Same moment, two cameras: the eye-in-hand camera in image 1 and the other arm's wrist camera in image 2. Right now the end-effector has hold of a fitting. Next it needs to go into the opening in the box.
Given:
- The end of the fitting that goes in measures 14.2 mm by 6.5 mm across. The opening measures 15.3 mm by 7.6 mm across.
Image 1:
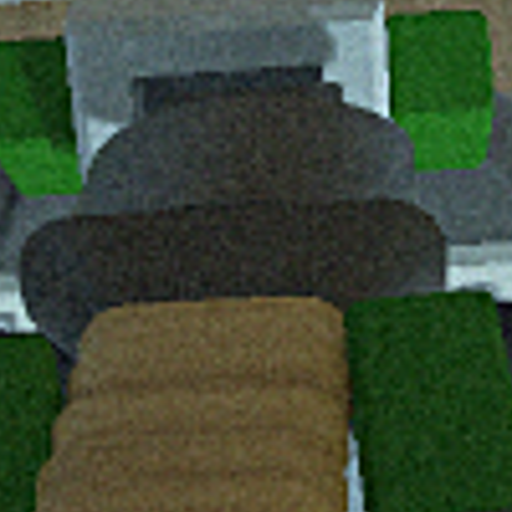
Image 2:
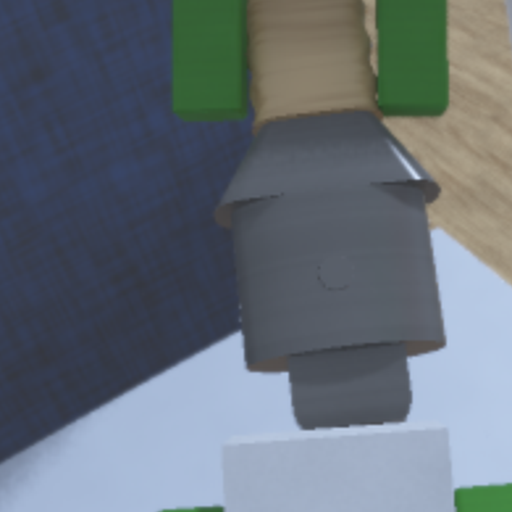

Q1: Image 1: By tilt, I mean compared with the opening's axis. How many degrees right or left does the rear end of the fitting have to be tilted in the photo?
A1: 3° right.

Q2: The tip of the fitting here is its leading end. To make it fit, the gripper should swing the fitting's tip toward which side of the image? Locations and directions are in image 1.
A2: Left

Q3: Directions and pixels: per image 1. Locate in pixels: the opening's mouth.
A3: [229, 114]

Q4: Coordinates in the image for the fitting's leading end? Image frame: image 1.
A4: [259, 119]

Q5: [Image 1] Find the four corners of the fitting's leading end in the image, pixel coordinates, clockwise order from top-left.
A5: [180, 92], [332, 82], [338, 146], [187, 156]

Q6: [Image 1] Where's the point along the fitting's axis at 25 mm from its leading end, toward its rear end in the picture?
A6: [236, 249]

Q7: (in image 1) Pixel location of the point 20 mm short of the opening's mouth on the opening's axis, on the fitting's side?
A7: [219, 213]

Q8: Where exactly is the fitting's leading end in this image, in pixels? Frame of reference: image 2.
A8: [355, 429]

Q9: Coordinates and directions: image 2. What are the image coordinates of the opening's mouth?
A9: [335, 438]

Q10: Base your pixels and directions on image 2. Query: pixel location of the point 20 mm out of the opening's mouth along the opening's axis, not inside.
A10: [324, 280]

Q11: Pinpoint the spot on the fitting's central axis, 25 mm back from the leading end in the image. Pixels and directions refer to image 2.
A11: [331, 234]

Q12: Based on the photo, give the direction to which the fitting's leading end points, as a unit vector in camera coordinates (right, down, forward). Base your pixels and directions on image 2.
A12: [0.12, 0.98, -0.15]

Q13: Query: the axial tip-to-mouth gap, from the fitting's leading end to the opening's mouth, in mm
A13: 1.0

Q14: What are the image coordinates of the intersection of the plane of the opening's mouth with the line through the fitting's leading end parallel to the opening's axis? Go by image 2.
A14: [355, 436]

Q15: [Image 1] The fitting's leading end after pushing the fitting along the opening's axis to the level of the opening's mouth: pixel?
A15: [259, 115]

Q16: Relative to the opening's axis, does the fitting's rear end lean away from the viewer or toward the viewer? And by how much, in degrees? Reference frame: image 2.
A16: 0°

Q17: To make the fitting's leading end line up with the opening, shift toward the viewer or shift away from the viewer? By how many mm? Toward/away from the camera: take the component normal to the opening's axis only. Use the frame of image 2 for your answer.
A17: 0.3 mm away
